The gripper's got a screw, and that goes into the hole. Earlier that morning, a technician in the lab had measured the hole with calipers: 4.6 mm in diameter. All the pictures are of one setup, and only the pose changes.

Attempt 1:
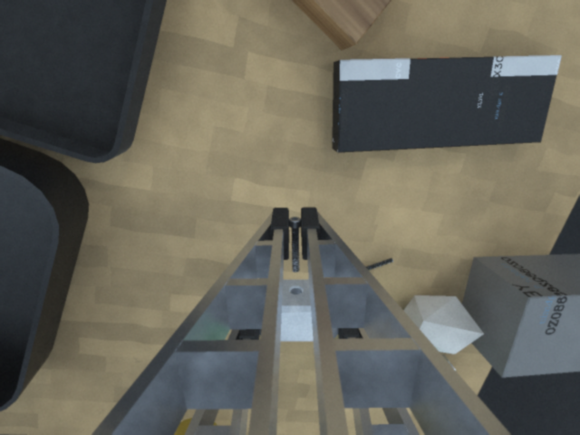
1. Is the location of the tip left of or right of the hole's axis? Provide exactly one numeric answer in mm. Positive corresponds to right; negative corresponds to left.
0.0

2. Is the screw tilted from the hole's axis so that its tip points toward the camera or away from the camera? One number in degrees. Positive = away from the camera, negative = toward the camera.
0

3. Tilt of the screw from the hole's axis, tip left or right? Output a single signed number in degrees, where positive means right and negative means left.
0

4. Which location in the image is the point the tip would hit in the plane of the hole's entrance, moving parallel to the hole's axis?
(296, 290)

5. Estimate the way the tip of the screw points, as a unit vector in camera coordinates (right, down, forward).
[0.02, 0.91, 0.41]

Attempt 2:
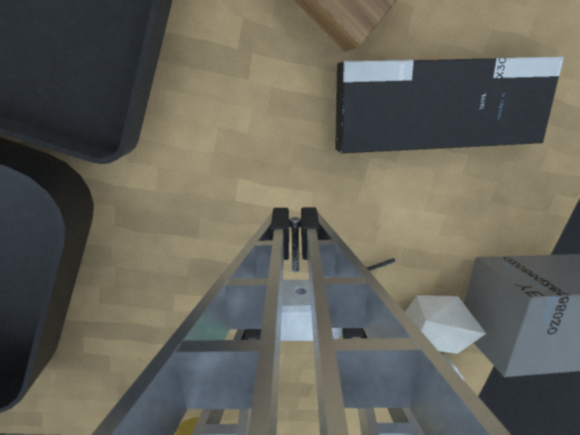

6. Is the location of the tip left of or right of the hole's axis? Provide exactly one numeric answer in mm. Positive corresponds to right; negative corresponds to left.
-1.9

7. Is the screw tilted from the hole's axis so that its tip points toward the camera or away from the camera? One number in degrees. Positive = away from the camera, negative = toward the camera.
0

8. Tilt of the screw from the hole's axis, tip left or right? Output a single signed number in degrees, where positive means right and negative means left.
0

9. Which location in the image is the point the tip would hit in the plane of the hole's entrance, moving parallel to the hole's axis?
(296, 291)

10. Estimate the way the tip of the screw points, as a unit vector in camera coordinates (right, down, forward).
[0.02, 0.91, 0.41]

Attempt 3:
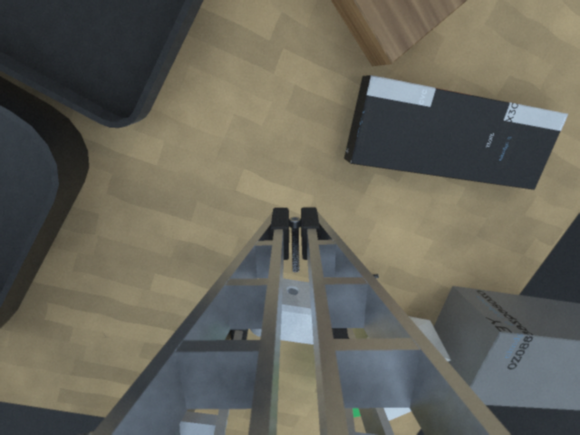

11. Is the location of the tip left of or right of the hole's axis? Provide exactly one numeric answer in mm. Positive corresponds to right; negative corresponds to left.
-0.6

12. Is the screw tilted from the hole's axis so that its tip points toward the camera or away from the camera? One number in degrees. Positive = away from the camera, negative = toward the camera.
+2

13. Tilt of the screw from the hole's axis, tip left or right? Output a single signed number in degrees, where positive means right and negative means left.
+11

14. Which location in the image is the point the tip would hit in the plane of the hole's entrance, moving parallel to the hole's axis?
(291, 291)

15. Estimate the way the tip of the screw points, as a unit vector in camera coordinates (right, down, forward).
[0.02, 0.91, 0.41]

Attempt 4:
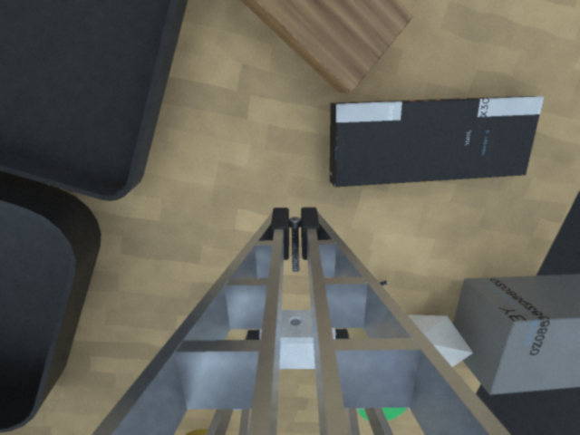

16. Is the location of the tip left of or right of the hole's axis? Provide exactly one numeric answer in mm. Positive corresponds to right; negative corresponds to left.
+0.5

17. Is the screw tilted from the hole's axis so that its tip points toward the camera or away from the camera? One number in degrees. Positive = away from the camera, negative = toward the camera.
0

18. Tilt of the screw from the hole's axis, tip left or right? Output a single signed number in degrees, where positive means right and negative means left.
0

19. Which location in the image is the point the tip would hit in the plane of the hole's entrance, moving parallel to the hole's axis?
(296, 327)

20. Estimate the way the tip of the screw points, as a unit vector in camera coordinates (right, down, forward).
[0.02, 0.91, 0.41]
